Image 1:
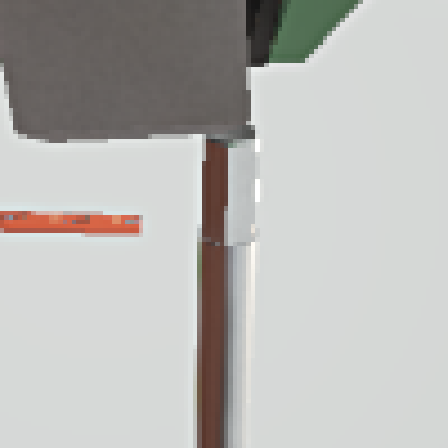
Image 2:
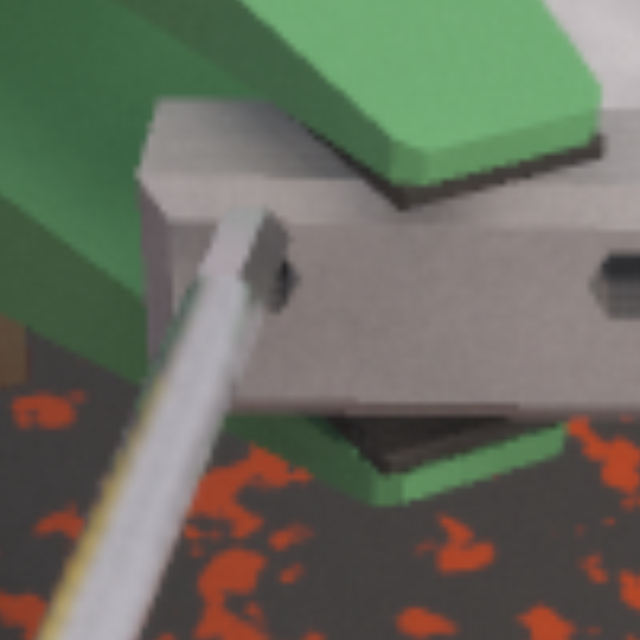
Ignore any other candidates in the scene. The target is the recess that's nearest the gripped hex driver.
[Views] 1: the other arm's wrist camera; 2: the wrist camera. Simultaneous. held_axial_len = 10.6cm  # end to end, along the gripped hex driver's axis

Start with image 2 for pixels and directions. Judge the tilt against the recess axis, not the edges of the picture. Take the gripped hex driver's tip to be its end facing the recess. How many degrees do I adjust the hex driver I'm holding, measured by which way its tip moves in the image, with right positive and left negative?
-6°
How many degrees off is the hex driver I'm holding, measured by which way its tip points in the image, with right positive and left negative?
6°
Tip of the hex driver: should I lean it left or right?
Left.
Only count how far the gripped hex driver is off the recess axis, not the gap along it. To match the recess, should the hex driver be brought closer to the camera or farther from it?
Farther
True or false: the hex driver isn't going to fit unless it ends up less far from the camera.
False
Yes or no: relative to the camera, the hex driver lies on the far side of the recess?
No
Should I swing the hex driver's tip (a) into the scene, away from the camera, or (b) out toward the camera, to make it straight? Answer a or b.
a
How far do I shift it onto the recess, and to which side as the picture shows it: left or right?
1 mm to the right
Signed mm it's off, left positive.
1 mm
